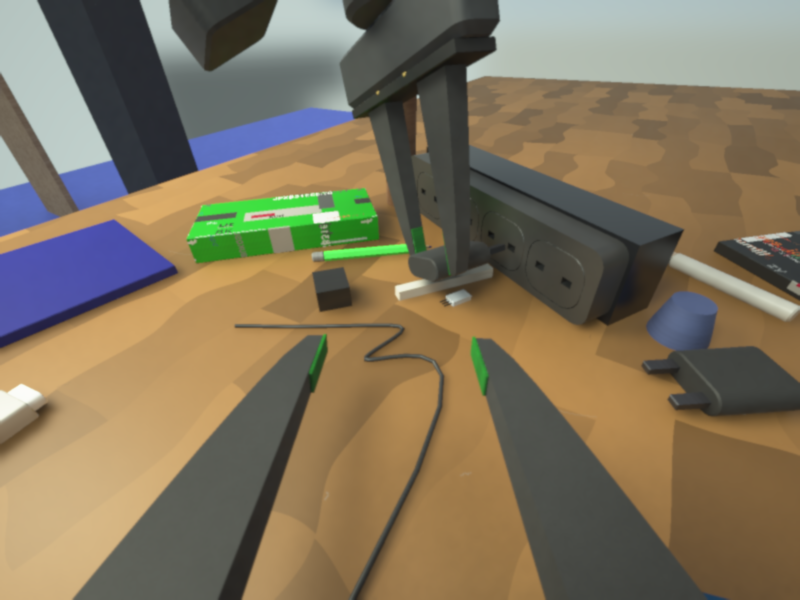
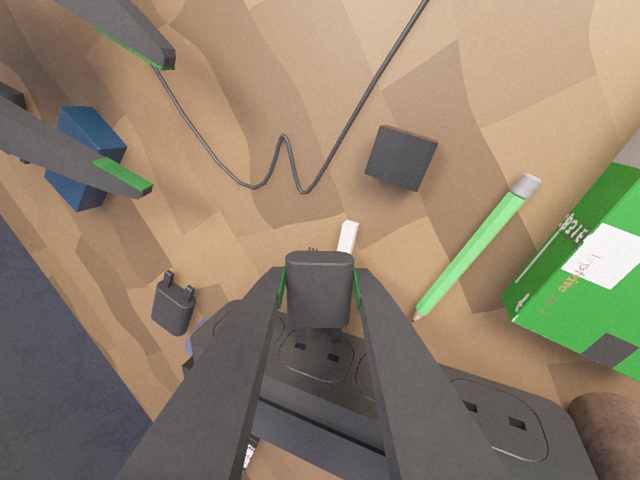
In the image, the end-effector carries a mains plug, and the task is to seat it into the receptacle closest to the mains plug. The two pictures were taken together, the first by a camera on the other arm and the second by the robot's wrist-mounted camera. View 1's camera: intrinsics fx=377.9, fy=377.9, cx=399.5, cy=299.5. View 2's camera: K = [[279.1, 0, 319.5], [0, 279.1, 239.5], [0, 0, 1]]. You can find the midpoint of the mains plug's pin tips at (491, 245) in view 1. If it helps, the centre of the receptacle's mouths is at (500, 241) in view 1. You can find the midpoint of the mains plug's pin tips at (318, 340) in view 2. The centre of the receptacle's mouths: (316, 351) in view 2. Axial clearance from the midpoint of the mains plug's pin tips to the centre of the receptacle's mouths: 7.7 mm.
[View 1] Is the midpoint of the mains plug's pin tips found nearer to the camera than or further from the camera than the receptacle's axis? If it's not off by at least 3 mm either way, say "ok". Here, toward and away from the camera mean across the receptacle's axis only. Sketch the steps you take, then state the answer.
View 1: leading end at (491, 245), receptacle at (500, 241)
View 2: leading end at (318, 340), receptacle at (316, 351)
Let g be the gap along the axis, d the offset away from view 1's camera, and s the offset downward in view 1
s ≈ 1.2 mm
In view 1 it looks 6.6 mm out along the axis: 0.79 g + 0.61 d = 6.6
In view 2 it looks 0.5 mm across the axis (right is positive): 0.96 d - 0.29 s = 0.5
Solving: g = 7.7 mm, d = 0.9 mm
Answer: ok
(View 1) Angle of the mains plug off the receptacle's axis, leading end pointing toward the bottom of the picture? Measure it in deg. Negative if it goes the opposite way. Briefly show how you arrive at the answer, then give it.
Leading end at (491, 245)
50 mm back along its center line: (433, 264)
If it were straight, that would be at (431, 263)
The difference has a component of 1.2 px toward the bottom of the picture
At about 1.52 px/mm, that's 1.2 / 1.52 = 0.8 mm
Its rear end leans asin(0.8 / 50) = 1° that way, so its leading end points toward the top of the picture
Answer: -1
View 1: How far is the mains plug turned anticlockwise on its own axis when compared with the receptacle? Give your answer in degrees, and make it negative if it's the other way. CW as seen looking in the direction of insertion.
+21
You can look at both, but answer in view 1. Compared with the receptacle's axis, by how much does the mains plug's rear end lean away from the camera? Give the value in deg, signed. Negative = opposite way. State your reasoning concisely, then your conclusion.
If it were straight, the mains plug would be seen about 54° from end-on
It's seen about 52° from end-on
Its rear end leans 54 - 52 = 2° nearer to the camera, so its leading end points further from the camera
Answer: -2
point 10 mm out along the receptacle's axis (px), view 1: (489, 244)
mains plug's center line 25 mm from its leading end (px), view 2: (318, 308)
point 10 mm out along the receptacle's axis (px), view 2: (317, 339)
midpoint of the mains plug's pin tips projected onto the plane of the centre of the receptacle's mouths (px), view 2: (317, 350)
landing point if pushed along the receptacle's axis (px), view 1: (500, 242)
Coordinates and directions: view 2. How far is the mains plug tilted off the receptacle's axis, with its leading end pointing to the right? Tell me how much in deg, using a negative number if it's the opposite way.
+3
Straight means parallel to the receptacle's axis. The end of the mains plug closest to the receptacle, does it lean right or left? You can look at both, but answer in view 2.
It leans right.
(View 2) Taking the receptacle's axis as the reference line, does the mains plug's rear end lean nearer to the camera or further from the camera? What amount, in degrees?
0°
